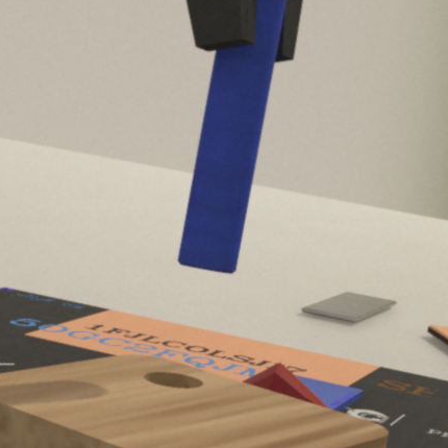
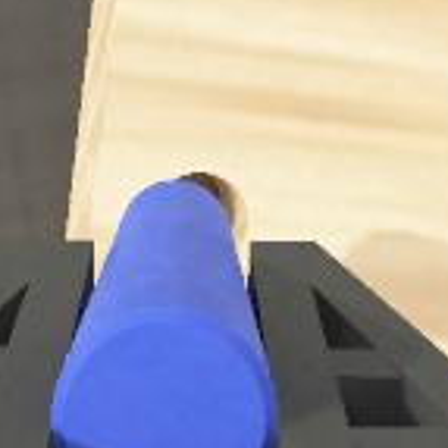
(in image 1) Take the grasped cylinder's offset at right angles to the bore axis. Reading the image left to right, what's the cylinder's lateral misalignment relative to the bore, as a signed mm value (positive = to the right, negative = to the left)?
+3.1 mm
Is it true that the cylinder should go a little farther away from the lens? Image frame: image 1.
No
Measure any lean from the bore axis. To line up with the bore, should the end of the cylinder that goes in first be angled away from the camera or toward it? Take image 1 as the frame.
away
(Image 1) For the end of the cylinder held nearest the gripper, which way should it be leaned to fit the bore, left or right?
left
